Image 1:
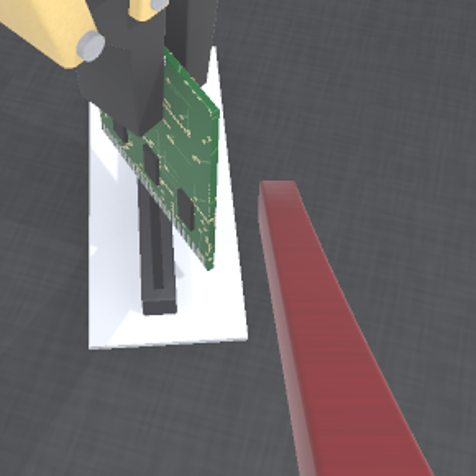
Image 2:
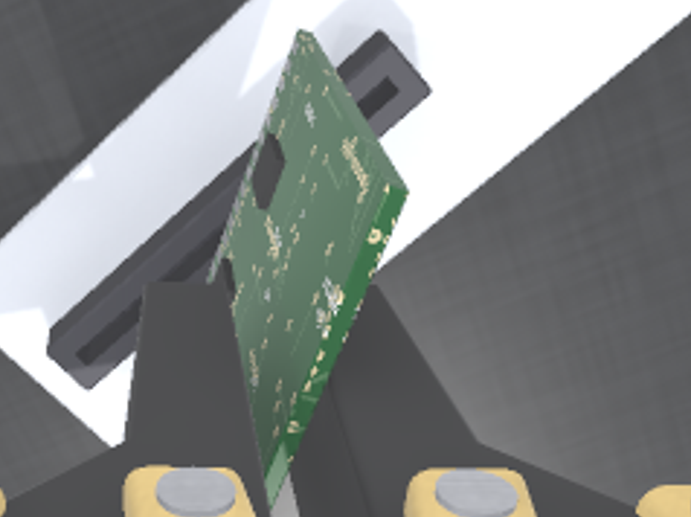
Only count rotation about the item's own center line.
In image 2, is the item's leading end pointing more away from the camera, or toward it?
away
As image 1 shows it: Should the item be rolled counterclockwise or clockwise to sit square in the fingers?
counterclockwise
